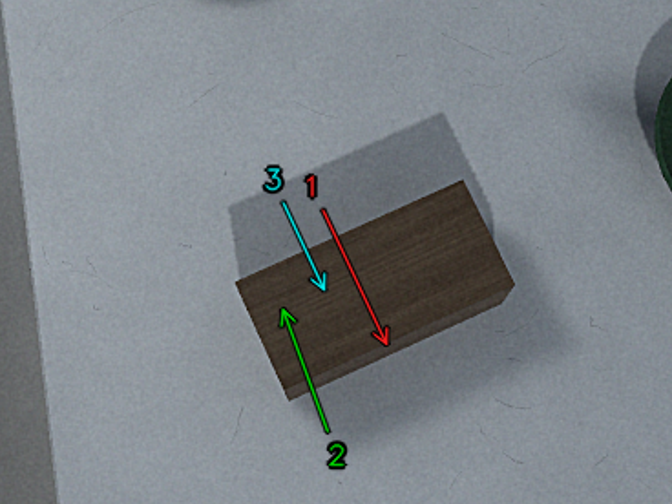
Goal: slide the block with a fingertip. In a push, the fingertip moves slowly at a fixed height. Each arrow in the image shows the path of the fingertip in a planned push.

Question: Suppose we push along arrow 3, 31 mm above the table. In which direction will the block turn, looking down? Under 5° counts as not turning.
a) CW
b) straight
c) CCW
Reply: c
